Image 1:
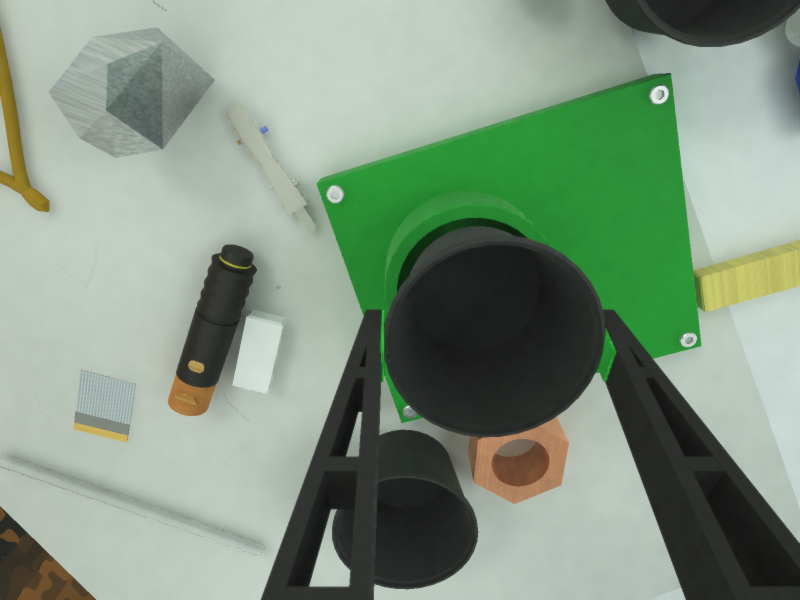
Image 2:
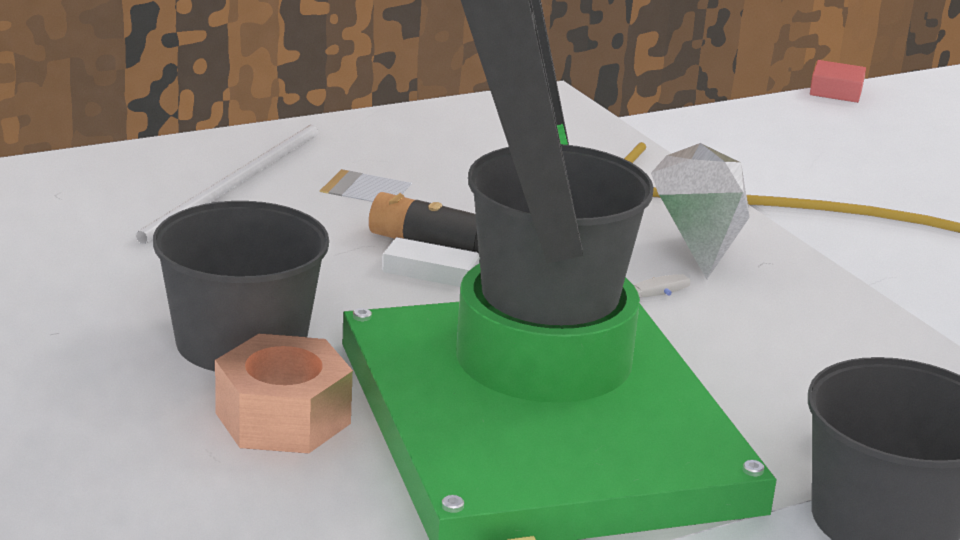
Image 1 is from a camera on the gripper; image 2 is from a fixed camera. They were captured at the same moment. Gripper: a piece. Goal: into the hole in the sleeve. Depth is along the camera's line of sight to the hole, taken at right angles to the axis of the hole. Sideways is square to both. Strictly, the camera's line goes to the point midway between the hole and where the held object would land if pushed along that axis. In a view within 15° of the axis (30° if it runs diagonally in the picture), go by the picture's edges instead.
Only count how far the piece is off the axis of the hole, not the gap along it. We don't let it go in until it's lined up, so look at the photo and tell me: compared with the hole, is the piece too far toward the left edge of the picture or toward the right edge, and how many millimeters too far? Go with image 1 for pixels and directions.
Toward the right edge, 0.9 mm

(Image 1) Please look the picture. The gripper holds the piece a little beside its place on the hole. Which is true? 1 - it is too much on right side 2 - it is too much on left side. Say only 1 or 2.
1

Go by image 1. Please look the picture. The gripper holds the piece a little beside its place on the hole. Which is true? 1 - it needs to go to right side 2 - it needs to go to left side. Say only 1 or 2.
2
